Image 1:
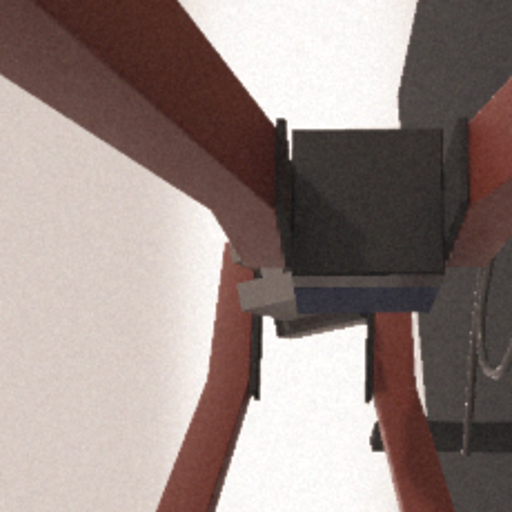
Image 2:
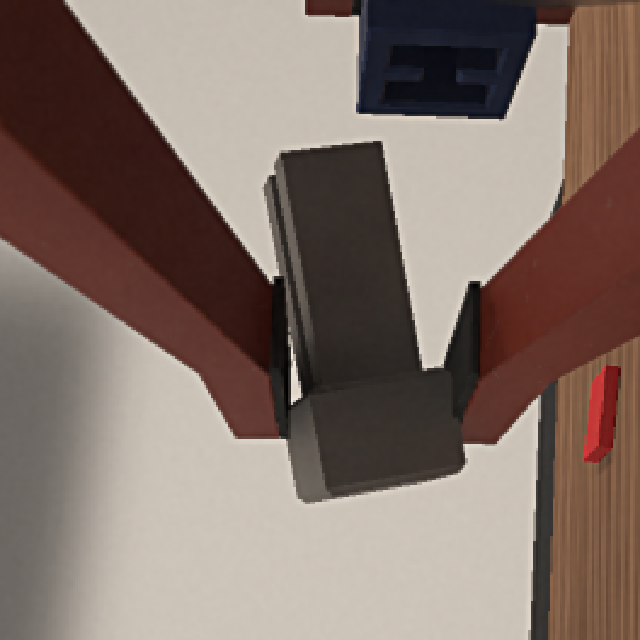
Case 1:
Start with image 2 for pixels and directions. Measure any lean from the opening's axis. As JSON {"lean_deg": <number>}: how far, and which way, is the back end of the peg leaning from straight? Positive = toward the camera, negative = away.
{"lean_deg": -9}
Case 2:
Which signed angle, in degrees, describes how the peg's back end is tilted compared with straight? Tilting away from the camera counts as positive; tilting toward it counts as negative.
+9°
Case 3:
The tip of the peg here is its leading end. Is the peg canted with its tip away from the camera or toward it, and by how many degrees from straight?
Tip toward the camera, 9°
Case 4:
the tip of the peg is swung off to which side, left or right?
left
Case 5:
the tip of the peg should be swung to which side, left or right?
right
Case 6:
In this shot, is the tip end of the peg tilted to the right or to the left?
It's tilted to the left.
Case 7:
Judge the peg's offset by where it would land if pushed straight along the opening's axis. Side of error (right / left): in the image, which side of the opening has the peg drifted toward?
Left
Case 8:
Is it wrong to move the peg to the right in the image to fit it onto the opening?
No
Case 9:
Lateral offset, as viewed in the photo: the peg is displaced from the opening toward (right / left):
Left
